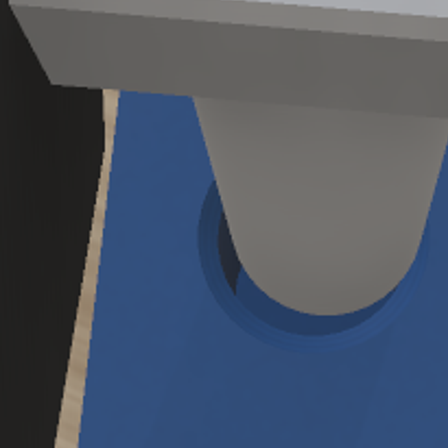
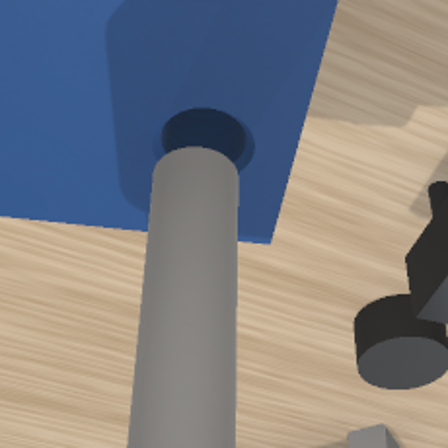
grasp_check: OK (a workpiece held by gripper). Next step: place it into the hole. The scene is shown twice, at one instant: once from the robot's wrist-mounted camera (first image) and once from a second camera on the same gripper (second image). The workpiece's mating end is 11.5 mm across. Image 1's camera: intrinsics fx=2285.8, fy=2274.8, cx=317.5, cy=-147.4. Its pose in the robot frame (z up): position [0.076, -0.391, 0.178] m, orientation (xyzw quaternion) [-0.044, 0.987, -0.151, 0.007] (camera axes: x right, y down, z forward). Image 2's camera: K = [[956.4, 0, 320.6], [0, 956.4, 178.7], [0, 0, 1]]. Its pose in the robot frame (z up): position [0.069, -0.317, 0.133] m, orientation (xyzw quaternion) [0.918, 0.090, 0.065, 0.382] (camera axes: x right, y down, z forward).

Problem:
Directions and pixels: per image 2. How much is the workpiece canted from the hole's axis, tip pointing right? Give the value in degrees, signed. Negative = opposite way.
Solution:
0

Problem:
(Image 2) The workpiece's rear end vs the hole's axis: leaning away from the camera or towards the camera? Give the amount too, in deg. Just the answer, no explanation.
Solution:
0°

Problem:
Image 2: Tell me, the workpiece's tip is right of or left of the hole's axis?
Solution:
left
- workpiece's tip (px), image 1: (326, 218)
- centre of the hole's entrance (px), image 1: (313, 236)
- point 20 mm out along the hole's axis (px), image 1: (313, 184)
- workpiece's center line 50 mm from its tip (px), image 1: (325, 23)
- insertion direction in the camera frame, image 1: [0.00, 0.30, 0.95]
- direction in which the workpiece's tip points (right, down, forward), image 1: [0.00, 0.31, 0.95]
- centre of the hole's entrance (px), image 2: (203, 145)
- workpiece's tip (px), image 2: (196, 177)
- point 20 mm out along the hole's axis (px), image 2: (197, 254)
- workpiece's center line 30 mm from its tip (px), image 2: (186, 364)
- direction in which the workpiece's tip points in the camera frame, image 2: [-0.05, -0.72, 0.70]
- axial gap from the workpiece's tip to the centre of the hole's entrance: 6.1 mm
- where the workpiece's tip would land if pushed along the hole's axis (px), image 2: (197, 146)
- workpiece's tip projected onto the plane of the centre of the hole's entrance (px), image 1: (326, 232)

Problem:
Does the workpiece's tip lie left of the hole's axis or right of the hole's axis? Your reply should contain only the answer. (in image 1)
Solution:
right
